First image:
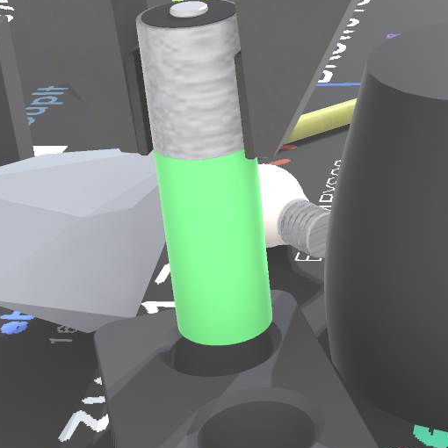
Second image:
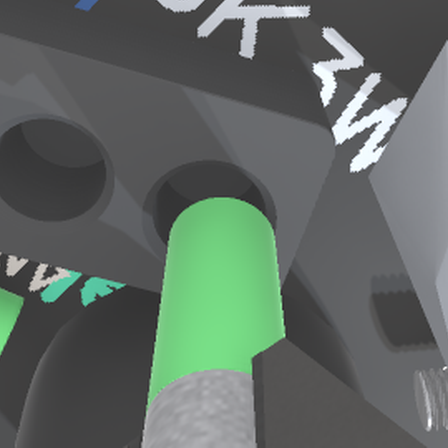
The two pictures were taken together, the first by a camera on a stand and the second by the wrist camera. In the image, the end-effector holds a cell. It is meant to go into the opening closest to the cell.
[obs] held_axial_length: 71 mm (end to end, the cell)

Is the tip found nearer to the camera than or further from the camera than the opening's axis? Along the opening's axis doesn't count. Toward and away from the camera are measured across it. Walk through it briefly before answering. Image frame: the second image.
The second image: tip at (222,242), opening at (209,220)
The first image: tip at (225,321), opening at (220,342)
Let g be the gap along the axis, d the offset away from the second image's camera, and s the offset to the right in the second image
s ≈ 2.6 mm
In the second image it looks 4.1 mm out along the axis: 0.55 g + 0.84 d - 0.01 s = 4.1
In the first image it looks 4.4 mm out along the axis: 0.86 g + 0.21 d + 0.47 s = 4.4
Solving: g = 3.0 mm, d = 3.0 mm
Final answer: further
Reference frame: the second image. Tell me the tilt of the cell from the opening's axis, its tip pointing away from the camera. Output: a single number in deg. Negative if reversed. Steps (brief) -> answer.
Tip at (222,242)
30 mm back along its center line: (220,356)
If it were straight, that would be at (221,354)
The difference has a component of 1.2 px further from the camera
At about 5.03 px/mm, that's 1.2 / 5.03 = 0.2 mm
Its rear end leans asin(0.2 / 30) = 0° that way
Final answer: 0
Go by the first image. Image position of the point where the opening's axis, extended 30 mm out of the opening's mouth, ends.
(204,219)
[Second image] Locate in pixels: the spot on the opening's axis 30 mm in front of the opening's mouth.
(205,325)
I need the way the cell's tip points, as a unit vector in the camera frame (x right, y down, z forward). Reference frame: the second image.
[0.01, -0.34, 0.94]
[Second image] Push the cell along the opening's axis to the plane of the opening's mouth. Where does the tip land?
(222,233)
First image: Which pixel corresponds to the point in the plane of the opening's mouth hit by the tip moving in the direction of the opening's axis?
(226,333)
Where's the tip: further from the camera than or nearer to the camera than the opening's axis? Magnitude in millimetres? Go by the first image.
3.7 mm further
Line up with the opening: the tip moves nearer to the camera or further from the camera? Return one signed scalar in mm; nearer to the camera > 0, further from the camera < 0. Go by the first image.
3.7
